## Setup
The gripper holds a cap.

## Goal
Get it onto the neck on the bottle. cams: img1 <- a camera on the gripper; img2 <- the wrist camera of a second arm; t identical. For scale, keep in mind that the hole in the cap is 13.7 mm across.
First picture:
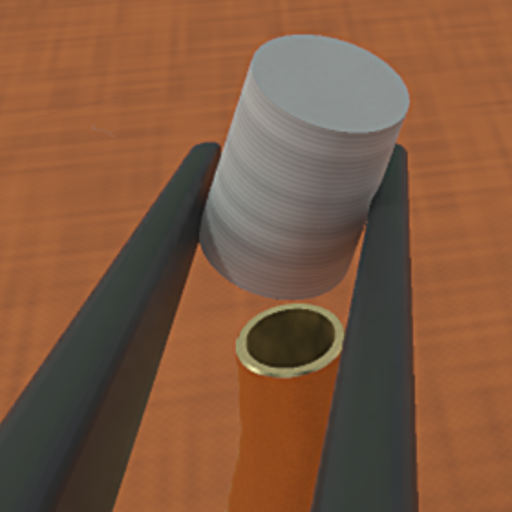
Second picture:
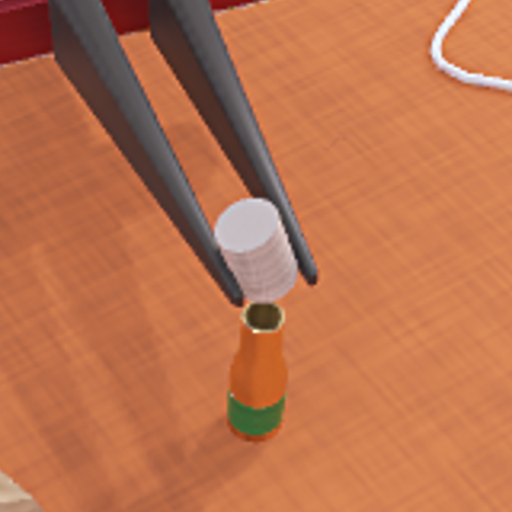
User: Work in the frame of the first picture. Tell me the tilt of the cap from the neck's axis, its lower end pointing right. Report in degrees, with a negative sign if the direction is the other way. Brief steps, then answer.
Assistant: Lower end at [274, 245]
20 mm back along its center line: [327, 93]
If it were straight, that would be at [266, 79]
The difference has a component of 59.4 px right
At about 9.81 px/mm, that's 59.4 / 9.81 = 6.1 mm
Its rear end leans asin(6.1 / 20) = 18° that way, so its lower end points left
Answer: -18

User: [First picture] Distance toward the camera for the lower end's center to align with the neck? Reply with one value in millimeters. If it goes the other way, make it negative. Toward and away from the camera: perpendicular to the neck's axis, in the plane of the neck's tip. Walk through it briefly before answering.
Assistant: The first picture: lower end at [274, 245], neck at [290, 337]
The second picture: lower end at [267, 277], neck at [263, 315]
Let g be the gap along the axis, d the offset away from the first picture's camera, and s the offset to the right in the first picture
s ≈ -1.2 mm
In the first picture it looks 9.5 mm out along the axis: 0.78 g + 0.62 d = 9.5
In the second picture it looks 10.0 mm out along the axis: 0.67 g - 0.59 d - 0.45 s = 10.0
Solving: g = 13.1 mm, d = -1.2 mm
Answer: -1.2

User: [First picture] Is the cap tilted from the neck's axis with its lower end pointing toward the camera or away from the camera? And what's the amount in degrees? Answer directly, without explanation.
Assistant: away, 6 degrees

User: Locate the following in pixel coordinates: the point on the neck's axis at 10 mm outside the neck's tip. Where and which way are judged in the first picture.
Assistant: [287, 261]

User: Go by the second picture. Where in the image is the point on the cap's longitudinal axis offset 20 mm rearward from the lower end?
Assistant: [248, 228]

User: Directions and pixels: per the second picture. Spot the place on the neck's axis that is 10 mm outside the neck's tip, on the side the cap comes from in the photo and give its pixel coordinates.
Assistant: [265, 290]

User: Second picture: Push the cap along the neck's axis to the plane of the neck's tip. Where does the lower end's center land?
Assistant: [264, 310]

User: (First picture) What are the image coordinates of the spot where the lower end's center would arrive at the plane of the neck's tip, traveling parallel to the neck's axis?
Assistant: [279, 346]
